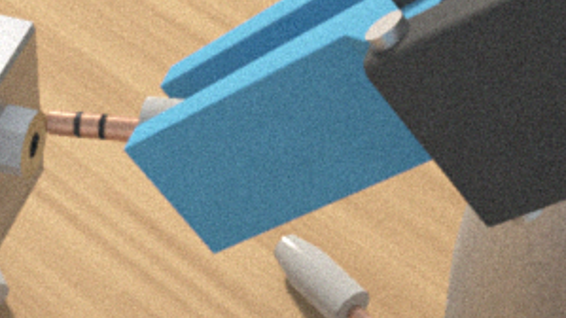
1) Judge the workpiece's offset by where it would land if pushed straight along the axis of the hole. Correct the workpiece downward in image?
Yes
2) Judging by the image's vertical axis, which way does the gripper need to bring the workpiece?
Down
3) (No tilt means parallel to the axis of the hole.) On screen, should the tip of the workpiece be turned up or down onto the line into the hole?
up
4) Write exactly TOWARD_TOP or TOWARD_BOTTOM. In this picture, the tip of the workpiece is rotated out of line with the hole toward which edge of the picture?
TOWARD_BOTTOM
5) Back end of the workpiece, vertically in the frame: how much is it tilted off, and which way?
7°, up
